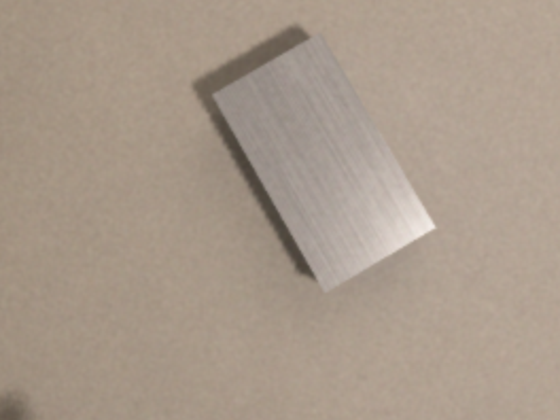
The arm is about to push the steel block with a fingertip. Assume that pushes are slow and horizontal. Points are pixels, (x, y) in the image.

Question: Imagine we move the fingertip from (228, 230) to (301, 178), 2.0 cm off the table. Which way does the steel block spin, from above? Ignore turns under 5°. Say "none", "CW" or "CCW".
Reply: none
